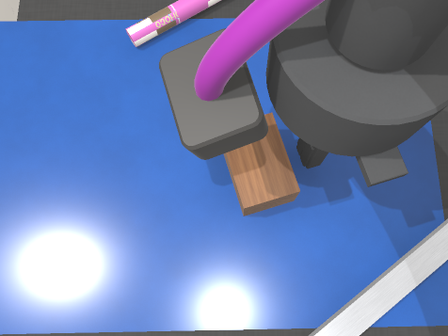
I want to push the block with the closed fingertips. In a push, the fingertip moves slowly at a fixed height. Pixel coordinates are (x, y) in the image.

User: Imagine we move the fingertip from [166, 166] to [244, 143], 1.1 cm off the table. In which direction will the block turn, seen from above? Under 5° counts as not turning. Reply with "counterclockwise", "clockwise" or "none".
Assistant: clockwise
